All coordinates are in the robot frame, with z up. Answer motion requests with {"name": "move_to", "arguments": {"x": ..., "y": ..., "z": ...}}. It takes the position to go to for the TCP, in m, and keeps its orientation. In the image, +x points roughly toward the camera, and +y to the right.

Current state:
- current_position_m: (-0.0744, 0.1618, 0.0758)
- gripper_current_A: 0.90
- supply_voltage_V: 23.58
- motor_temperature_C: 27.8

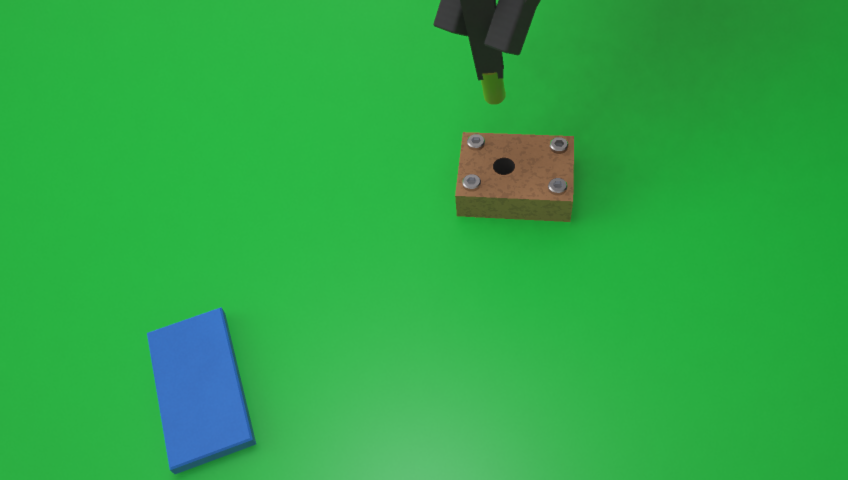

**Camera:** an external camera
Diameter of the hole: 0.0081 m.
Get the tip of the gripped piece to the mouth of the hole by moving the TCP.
{"name": "move_to", "arguments": {"x": -0.0720, "y": 0.1651, "z": 0.0425}}
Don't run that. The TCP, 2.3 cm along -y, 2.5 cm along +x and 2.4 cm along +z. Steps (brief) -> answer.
Now at (-0.0744, 0.1618, 0.0758)
Move by (0.0250, -0.0230, 0.0240)
x: -0.0744 + 0.0250 = -0.0494
y: 0.1618 - 0.0230 = 0.1388
z: 0.0758 + 0.0240 = 0.0998
So: {"name": "move_to", "arguments": {"x": -0.0494, "y": 0.1388, "z": 0.0998}}
